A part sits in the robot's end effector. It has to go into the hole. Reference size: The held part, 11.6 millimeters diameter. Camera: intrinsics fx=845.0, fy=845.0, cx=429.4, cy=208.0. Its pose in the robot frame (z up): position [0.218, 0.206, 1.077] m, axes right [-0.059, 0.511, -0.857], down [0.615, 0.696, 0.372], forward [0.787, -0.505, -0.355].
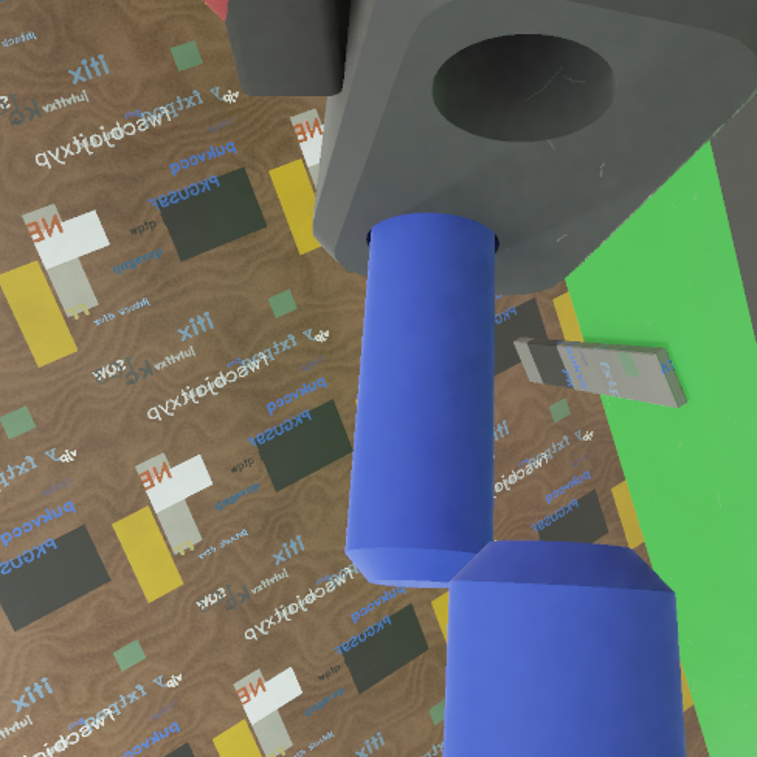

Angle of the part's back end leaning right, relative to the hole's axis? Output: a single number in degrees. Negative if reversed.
-1
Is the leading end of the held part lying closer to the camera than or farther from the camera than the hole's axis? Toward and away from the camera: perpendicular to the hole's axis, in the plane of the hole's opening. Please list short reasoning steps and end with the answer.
Tip at (559, 546), hole at (523, 93)
Gap along the axis ≈ 28.5 mm
Pushed straight in, it lands at (547, 103)
Its miss has a component of 11.5 px farther from the camera
Scale that way ≈ 8.47 px/mm
Offset = 11.5 / 8.47 = 1.4 mm
=> Farther
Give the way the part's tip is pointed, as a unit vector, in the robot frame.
[-0.23, -0.82, -0.53]
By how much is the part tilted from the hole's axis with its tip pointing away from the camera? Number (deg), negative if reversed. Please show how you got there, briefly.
If it were straight, the part would be seen about 84° from end-on
It's seen about 87° from end-on
Its back end leans 87 - 84 = 3° farther from the camera, so its tip points closer to the camera
=> -3
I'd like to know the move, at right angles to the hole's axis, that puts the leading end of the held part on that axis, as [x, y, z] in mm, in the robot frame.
[-1.0, -0.8, 1.6]
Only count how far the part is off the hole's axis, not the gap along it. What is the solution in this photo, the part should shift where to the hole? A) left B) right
A
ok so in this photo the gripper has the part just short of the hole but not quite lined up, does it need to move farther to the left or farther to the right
farther to the left
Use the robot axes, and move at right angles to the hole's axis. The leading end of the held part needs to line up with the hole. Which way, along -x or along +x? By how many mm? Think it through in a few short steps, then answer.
Move right ≈ -1.6 mm, along [-0.17, 0.56, -0.81]
Move farther from the camera ≈ -1.4 mm, along [0.97, -0.06, -0.24]
x: -1.6 × -0.17 + -1.4 × 0.97 = -1.1 mm
=> 1.1 mm -x
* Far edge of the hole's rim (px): (525, 142)
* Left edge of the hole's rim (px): (432, 96)
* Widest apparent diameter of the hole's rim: 184 px
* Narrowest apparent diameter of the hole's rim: 108 px
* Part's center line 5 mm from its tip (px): (561, 652)
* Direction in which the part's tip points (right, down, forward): [0.05, -0.91, 0.42]
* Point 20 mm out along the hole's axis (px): (526, 382)
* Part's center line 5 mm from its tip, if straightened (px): (562, 652)
